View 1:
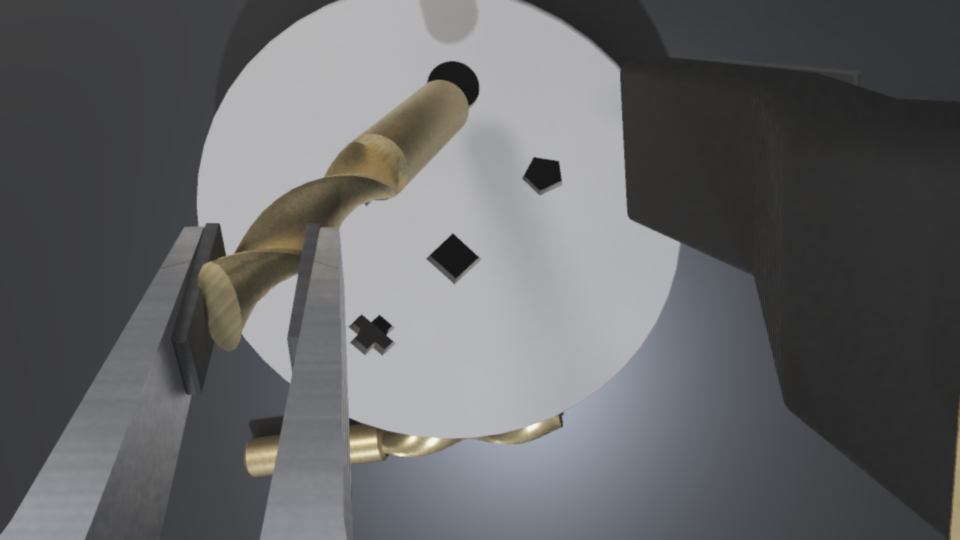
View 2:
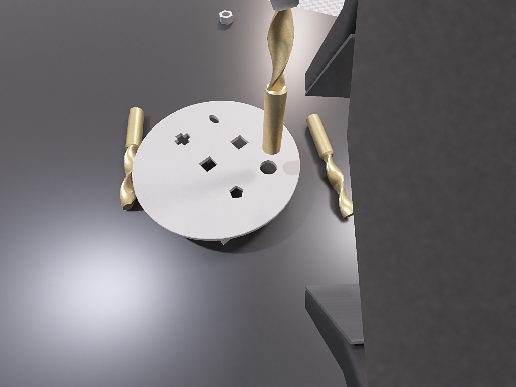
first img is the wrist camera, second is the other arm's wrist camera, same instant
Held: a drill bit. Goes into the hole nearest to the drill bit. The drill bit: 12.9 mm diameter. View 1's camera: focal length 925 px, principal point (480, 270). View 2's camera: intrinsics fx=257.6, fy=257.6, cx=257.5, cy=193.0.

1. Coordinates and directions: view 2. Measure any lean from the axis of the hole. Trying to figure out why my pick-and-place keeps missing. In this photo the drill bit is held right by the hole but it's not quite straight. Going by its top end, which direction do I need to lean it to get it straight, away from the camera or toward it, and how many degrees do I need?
Toward the camera, 9°
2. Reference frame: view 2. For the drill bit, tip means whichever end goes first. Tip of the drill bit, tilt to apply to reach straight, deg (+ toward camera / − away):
-9°
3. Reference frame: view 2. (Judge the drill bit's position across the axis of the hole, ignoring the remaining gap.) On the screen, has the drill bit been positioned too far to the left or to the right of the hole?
It has been positioned too far to the right.
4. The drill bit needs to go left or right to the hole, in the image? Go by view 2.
Left
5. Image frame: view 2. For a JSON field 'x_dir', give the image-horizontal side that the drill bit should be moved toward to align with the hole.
left
